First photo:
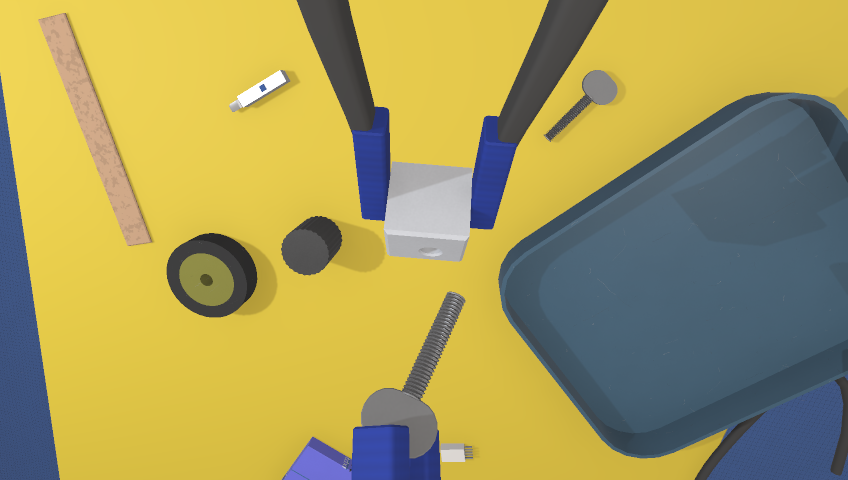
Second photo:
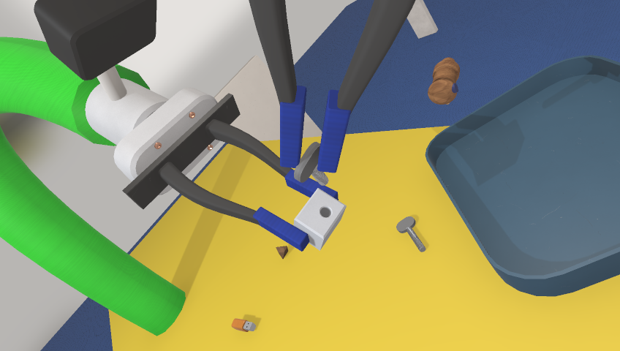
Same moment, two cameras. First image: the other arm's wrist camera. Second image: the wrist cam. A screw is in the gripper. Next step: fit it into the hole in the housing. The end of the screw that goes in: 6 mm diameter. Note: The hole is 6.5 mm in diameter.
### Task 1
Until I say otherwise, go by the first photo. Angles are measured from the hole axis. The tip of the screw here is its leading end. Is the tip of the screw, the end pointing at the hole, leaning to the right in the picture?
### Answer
Yes
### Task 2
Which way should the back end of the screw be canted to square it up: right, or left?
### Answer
It should be canted right.
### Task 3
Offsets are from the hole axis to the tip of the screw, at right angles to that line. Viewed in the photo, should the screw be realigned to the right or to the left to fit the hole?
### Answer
Left
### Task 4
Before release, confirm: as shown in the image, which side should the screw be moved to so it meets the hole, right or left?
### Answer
Left
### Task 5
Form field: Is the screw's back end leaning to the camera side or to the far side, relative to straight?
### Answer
The back end leans 7° to the camera side.
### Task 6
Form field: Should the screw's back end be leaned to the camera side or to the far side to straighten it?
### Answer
The back end should be leaned 7° to the far side.
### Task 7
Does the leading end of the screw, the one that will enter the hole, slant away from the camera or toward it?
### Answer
away
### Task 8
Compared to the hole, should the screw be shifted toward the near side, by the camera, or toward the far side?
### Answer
Toward the far side, 8.7 mm.
